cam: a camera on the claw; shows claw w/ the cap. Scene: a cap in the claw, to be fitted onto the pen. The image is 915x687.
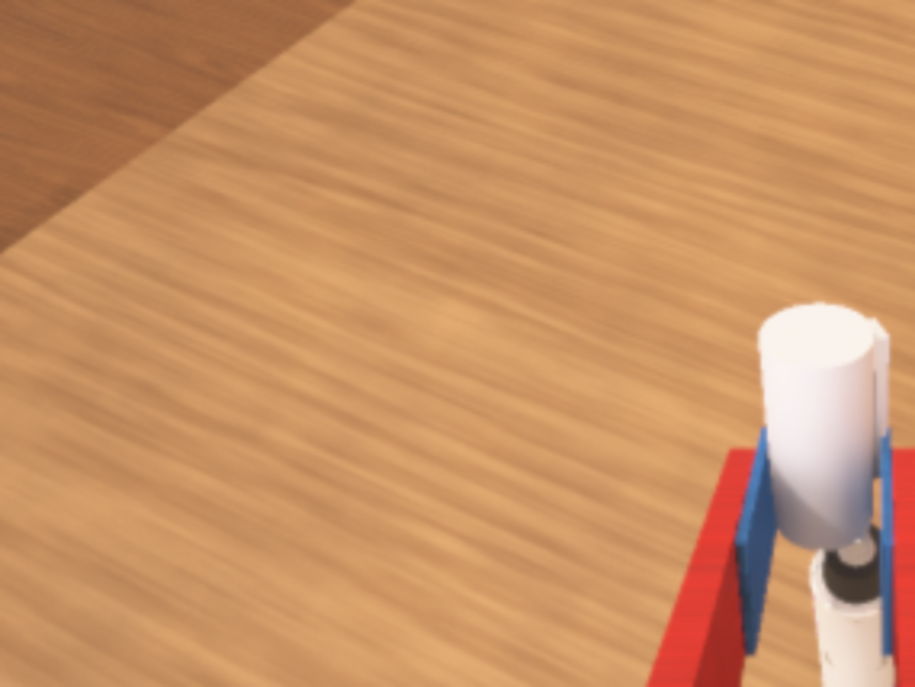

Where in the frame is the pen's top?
[856, 532]
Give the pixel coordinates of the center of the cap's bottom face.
[823, 516]
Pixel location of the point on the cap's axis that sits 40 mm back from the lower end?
[817, 347]
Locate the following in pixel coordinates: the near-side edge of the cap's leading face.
[825, 552]
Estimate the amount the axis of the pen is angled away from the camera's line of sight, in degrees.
27°
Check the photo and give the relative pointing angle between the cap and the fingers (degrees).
78°
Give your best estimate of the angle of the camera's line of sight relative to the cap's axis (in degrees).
45°
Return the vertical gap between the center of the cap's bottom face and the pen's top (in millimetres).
4.3 mm
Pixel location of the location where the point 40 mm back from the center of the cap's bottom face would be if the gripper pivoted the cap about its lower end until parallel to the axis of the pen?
[813, 395]
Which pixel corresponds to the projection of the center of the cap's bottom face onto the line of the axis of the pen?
[855, 522]
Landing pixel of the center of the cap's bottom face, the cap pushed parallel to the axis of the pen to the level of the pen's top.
[824, 526]
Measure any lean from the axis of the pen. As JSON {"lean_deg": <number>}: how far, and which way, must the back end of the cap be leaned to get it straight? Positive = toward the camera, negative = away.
{"lean_deg": 16}
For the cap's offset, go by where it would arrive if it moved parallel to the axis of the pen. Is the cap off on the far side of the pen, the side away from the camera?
Yes
